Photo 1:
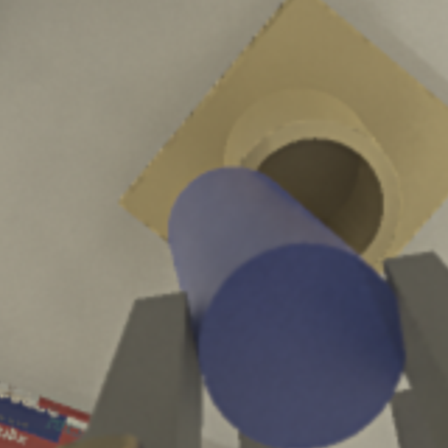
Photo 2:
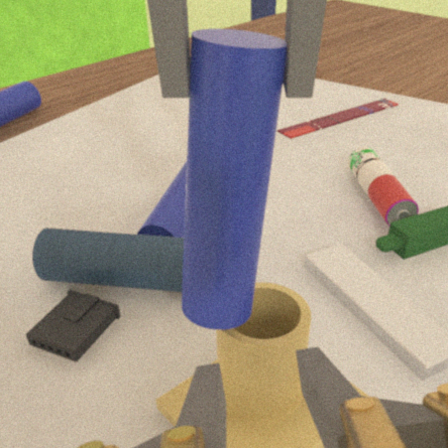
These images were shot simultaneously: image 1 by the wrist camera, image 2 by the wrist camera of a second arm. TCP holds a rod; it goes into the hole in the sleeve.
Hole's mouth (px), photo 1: (314, 206)
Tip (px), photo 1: (232, 230)
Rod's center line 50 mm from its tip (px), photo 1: (271, 294)
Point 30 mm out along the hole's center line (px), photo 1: (332, 256)
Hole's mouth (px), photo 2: (263, 311)
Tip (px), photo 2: (216, 307)
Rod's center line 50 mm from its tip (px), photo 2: (230, 148)
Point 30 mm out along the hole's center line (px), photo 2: (266, 231)
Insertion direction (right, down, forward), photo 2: [0.00, 0.77, 0.64]
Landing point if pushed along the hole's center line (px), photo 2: (217, 314)
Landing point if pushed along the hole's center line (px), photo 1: (231, 225)

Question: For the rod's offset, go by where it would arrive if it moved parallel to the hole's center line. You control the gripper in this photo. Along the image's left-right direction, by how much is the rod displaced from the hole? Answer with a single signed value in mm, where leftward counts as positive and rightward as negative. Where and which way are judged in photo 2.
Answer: +14 mm

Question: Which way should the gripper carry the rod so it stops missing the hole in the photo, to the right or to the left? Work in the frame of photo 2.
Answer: It should carry it to the right.

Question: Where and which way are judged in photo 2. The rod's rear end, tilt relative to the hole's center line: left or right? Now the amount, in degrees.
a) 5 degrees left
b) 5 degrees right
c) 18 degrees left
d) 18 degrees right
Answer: b

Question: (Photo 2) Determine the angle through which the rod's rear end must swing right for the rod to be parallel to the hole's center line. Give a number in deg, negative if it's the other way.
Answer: -5

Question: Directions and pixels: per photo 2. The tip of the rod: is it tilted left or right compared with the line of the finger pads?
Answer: Left

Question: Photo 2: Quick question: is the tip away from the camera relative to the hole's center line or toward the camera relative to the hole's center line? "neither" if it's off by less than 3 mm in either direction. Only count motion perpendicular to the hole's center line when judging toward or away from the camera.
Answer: neither

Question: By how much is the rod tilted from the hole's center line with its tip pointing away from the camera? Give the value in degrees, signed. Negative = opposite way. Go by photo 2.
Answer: -5

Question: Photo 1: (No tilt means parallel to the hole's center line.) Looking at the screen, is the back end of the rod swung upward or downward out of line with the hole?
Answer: upward

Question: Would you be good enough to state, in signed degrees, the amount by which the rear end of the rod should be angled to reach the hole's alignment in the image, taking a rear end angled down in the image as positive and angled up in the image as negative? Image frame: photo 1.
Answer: +6°

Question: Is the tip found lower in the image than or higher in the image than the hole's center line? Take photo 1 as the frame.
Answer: Lower

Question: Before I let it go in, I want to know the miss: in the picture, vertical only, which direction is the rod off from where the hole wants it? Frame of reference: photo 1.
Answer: Down
